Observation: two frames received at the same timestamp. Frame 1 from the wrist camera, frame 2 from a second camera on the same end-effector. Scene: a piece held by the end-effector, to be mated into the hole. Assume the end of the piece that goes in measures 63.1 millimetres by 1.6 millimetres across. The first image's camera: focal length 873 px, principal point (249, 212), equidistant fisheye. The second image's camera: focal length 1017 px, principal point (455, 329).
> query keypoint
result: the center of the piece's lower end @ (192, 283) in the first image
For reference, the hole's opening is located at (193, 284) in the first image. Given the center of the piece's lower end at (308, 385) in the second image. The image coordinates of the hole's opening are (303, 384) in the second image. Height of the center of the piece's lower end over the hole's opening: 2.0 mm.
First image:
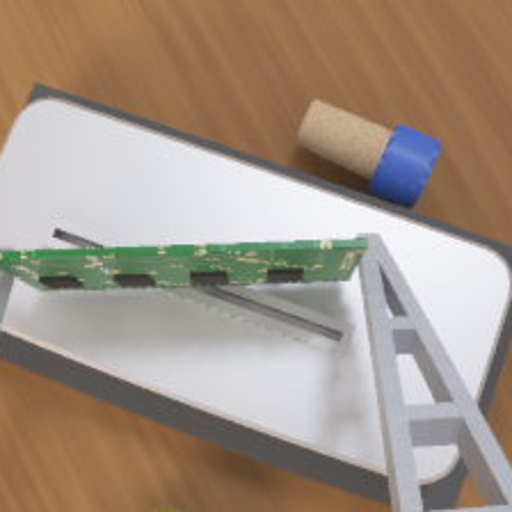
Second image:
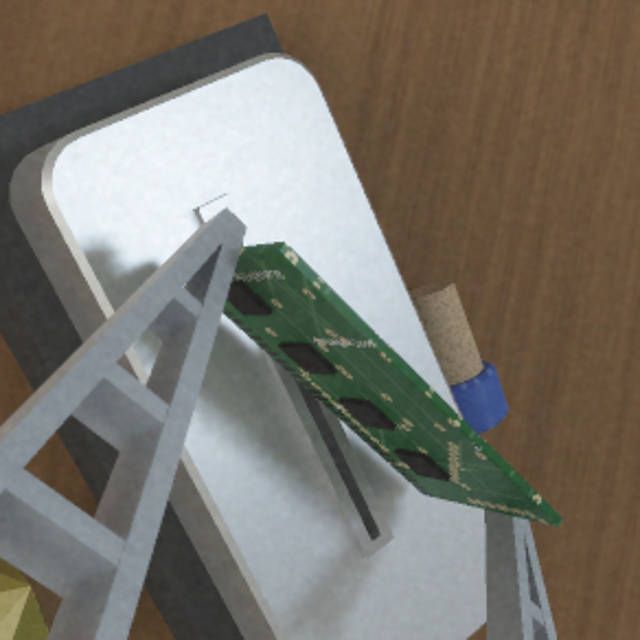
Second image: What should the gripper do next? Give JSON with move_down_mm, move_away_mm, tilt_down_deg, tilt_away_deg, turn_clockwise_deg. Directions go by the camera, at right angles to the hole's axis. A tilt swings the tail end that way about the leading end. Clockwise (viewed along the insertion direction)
{"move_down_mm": 0.0, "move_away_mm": 0.1, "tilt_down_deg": 0, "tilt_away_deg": 0, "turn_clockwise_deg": 22}
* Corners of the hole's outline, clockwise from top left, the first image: (58, 228), (340, 331), (336, 341), (54, 237)
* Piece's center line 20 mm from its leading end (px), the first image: (181, 266)
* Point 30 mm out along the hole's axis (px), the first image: (177, 258)
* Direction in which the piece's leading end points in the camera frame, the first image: [0.03, 0.23, 0.97]
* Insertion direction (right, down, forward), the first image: [0.03, 0.23, 0.97]
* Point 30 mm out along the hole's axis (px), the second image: (403, 395)
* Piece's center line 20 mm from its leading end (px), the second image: (372, 392)
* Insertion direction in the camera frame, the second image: [-0.61, -0.01, 0.79]
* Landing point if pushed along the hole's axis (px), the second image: (302, 384)
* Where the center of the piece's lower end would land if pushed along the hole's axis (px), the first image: (193, 284)
